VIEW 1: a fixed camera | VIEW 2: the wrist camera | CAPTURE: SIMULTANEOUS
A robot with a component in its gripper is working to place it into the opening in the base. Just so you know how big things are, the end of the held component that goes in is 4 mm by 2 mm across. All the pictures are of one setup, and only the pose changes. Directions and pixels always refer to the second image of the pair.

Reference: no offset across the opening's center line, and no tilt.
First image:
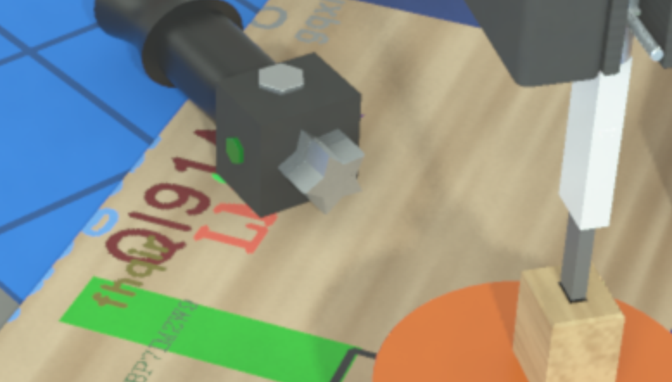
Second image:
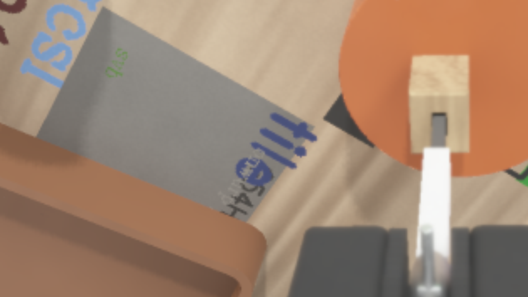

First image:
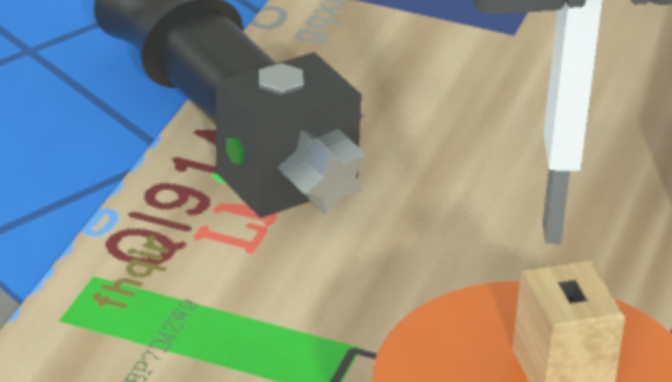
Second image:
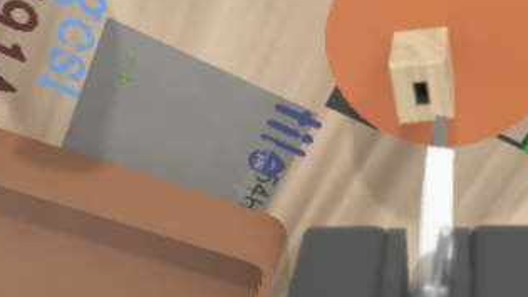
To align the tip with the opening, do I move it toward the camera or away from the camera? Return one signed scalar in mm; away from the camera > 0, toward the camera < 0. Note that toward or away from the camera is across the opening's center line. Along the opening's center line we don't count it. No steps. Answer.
-1
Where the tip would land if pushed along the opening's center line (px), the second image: x=440, y=100
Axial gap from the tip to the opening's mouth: 8 mm
